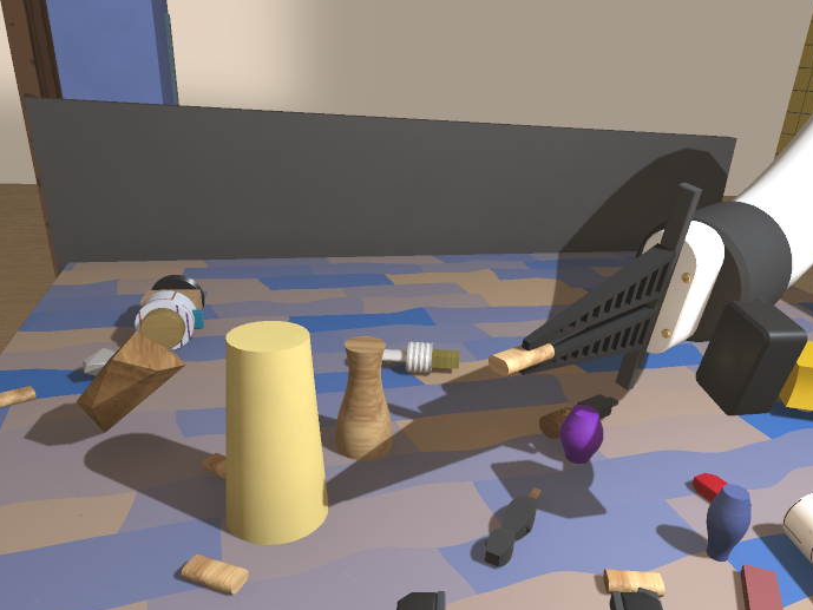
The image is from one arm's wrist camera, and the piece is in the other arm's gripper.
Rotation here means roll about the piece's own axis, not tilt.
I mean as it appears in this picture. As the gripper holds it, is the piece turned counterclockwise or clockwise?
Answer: Counterclockwise
